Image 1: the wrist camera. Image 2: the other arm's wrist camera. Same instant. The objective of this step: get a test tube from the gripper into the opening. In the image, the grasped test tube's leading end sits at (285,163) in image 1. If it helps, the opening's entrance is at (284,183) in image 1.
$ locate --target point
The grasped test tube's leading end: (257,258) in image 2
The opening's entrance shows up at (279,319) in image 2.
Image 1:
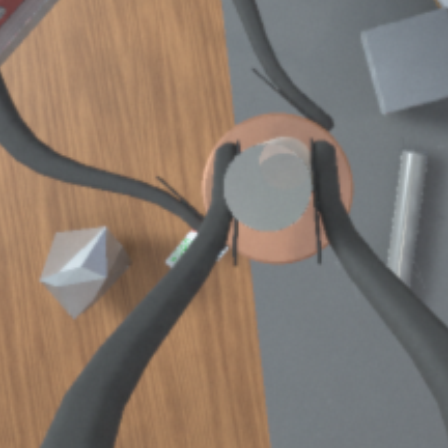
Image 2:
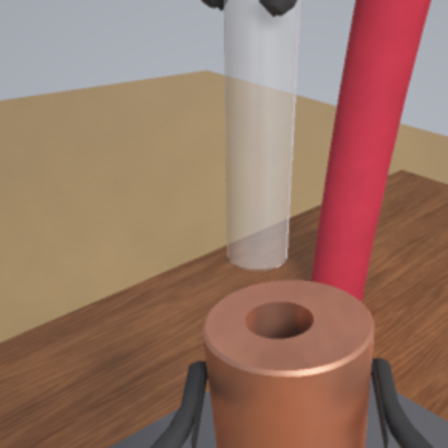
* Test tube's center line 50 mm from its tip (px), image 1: (278,173)
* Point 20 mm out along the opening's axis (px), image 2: (277,251)
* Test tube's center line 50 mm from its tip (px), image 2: (261,27)
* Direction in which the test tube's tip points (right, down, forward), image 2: [-0.04, 0.81, 0.58]
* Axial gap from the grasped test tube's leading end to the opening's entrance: 20 mm
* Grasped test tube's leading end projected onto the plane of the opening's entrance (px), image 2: (260,327)
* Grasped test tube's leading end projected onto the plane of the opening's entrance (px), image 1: (285,163)
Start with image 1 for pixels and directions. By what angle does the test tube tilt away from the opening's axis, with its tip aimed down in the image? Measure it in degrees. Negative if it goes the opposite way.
-3
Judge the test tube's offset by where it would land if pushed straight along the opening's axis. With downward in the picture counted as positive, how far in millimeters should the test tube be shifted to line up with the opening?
+6 mm
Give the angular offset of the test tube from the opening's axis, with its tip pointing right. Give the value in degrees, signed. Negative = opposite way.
+2
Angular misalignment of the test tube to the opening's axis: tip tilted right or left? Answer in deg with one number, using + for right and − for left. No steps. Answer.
+2
